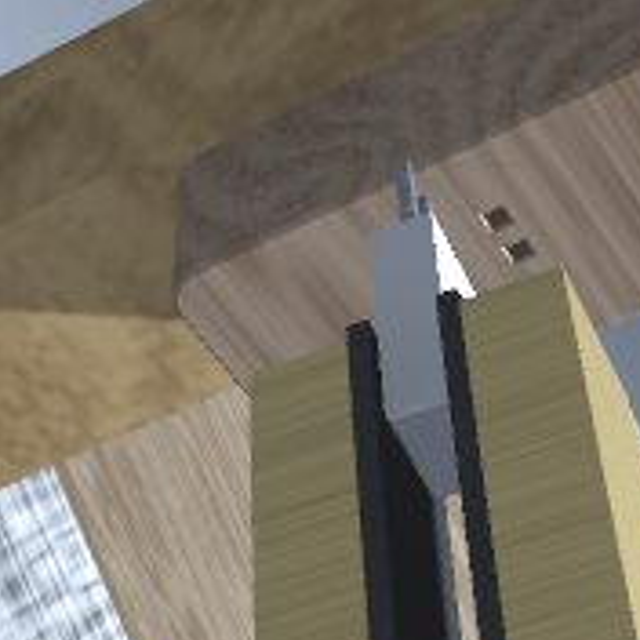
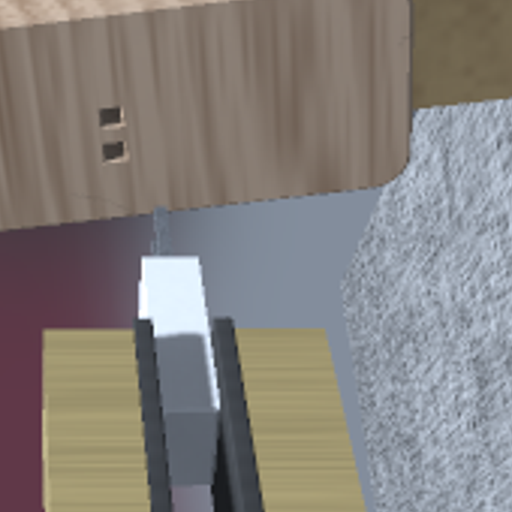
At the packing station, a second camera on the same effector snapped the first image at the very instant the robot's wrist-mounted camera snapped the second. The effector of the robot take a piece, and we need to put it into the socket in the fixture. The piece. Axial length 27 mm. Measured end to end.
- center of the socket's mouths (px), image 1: (508, 236)
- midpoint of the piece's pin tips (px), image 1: (412, 183)
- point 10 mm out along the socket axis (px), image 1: (520, 328)
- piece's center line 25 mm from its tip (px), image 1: (442, 429)
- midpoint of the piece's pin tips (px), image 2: (159, 228)
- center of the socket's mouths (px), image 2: (113, 135)
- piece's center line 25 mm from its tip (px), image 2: (184, 432)
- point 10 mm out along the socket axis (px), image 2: (123, 206)
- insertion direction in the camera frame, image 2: [-0.02, -0.60, 0.80]
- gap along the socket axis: 1.6 mm
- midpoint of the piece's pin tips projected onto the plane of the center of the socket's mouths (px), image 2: (157, 216)
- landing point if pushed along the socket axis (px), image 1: (411, 169)
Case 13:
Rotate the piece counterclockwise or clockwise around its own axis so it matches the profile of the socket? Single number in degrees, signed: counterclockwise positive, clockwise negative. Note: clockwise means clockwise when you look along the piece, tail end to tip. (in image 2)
7
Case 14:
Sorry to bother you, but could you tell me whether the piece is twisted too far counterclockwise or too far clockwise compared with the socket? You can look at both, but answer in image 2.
Clockwise
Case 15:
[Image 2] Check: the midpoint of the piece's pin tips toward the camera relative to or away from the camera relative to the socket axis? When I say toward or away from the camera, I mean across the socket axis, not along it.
away
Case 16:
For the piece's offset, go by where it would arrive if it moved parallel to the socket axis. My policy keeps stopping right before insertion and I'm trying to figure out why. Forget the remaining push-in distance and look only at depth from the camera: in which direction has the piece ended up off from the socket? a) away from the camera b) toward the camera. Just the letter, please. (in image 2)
a
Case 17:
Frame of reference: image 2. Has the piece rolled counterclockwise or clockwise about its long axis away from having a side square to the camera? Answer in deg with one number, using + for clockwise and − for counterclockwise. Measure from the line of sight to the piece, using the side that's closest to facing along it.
8
